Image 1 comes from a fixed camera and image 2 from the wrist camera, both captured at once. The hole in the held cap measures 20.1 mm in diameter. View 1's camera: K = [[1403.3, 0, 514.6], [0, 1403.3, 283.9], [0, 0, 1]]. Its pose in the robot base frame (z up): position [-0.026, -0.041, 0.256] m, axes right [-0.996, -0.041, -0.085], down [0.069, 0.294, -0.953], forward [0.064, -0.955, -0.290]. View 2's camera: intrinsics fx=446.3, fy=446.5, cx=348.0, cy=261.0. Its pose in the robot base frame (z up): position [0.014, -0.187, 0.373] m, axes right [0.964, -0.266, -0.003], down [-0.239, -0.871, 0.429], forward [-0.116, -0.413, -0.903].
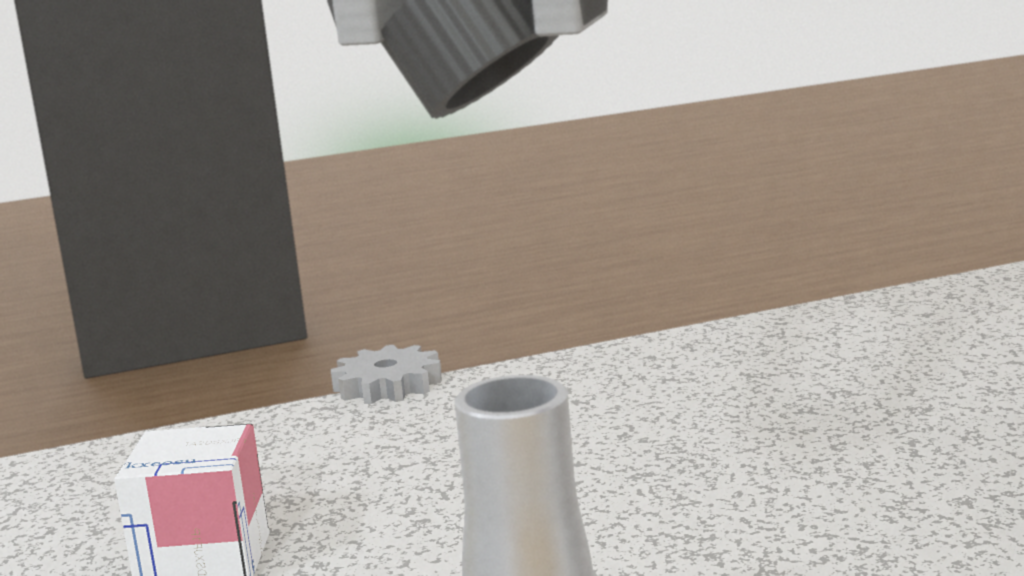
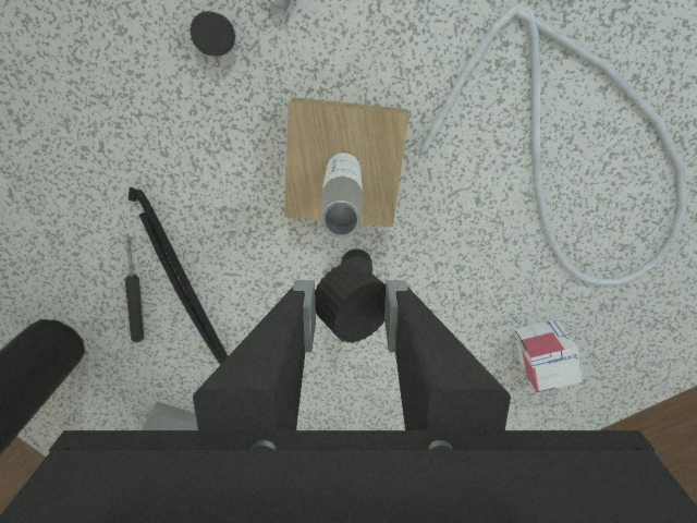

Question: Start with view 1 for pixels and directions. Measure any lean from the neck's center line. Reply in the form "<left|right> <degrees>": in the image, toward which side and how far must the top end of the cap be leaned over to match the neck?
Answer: right 29
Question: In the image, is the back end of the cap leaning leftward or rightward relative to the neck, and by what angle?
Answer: Leftward, 29°
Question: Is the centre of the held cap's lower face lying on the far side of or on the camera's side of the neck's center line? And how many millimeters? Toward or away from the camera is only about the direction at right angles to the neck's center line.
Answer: far side, 10 mm
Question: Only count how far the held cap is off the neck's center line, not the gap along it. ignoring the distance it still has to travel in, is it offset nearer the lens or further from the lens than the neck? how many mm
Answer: further from the lens, 10 mm
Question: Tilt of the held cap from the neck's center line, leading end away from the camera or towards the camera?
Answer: towards
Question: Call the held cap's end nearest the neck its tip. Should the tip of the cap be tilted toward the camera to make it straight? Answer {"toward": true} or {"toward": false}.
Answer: {"toward": false}
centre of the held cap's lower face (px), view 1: [497, 72]
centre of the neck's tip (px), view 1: [510, 394]
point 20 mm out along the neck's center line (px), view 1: [500, 278]
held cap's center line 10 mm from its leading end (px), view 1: [462, 21]
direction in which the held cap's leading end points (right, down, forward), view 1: [0.56, 0.83, -0.04]
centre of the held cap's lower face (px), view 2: [341, 291]
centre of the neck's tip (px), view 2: [341, 219]
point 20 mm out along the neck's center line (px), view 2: [340, 235]
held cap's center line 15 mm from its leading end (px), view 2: [364, 313]
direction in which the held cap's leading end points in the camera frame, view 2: [-0.55, -0.46, 0.70]
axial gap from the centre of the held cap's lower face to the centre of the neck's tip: 52 mm
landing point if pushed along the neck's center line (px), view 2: [343, 240]
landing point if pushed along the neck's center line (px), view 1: [523, 371]
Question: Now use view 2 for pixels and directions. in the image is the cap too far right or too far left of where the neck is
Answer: too far right
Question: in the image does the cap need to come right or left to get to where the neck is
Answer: left
